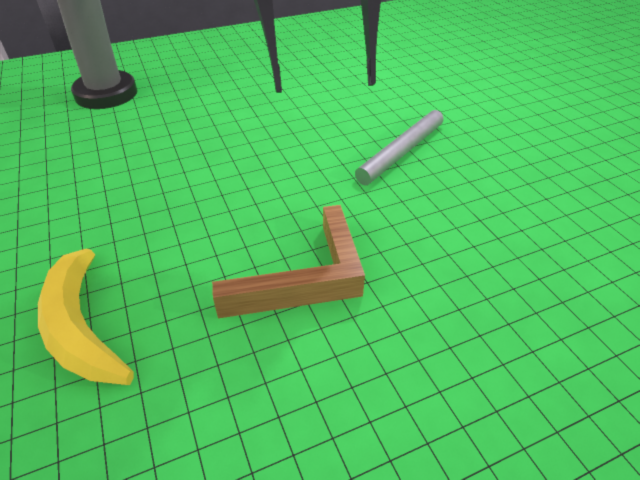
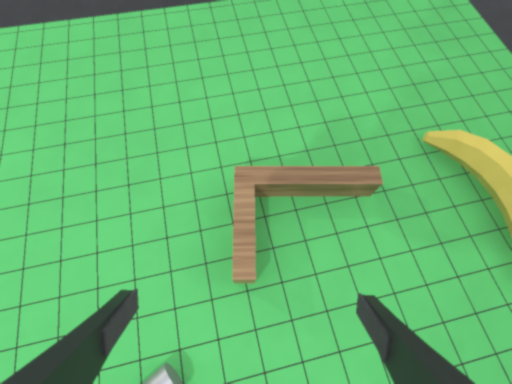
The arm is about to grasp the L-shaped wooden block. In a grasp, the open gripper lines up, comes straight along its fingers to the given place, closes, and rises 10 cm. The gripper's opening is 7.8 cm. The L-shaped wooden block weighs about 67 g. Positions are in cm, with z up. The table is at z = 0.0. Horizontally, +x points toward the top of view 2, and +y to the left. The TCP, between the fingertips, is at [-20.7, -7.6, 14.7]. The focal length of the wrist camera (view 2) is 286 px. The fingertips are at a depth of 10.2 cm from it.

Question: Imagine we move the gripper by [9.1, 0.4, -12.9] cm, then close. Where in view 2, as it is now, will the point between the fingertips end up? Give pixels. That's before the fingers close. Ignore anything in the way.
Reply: [245, 199]

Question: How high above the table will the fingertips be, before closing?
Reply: 1.8 cm

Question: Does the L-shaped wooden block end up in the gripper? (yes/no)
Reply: yes

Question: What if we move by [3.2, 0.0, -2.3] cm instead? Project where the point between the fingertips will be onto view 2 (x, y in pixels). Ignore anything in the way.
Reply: [248, 232]

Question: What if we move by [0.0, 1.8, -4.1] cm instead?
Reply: [211, 304]
